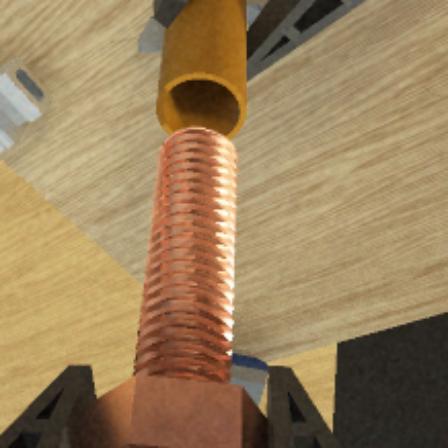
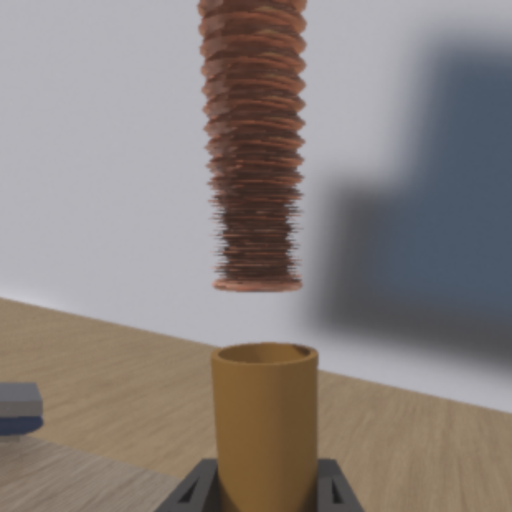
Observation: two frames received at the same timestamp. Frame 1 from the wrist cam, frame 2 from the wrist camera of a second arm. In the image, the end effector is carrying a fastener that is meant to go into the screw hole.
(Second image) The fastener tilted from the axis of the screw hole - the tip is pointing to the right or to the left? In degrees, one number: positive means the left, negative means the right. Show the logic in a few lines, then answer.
Tip at [258, 288]
30 mm back along its center line: [254, 129]
If it were straight, that would be at [252, 129]
The difference has a component of 2.3 px to the right
At about 5.18 px/mm, that's 2.3 / 5.18 = 0.4 mm
Its back end leans asin(0.4 / 30) = 1° that way, so its tip points to the left
=> 1

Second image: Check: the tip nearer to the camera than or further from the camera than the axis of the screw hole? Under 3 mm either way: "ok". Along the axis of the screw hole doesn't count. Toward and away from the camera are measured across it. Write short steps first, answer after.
The second image: tip at [258, 288], screw hole at [264, 352]
The first image: tip at [198, 155], screw hole at [201, 112]
Let g be the gap along the axis, d the offset away from the second image's camera, and s the offset to the right in the second image
s ≈ -1.0 mm
In the second image it looks 13.7 mm out along the axis: 0.98 g + 0.21 d = 13.7
In the first image it looks 10.4 mm out along the axis: 0.64 g + 0.67 d - 0.37 s = 10.4
Solving: g = 13.5 mm, d = 2.0 mm
=> ok

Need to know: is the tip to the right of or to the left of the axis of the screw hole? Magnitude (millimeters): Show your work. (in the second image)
Tip at [258, 288], screw hole at [264, 352]
Gap along the axis ≈ 13.6 mm
Pushed straight in, it lands at [260, 350]
Its miss has a component of 4.5 px to the left
Scale that way ≈ 4.54 px/mm
Offset = 4.5 / 4.54 = 1.0 mm
=> 1.0 mm left
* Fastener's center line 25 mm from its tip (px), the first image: [192, 232]
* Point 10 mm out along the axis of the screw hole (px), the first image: [199, 138]
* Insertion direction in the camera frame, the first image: [0.02, -0.85, 0.53]
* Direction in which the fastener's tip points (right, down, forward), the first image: [0.03, -0.84, 0.54]
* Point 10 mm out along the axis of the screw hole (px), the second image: [263, 306]
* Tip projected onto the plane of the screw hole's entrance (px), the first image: [200, 118]
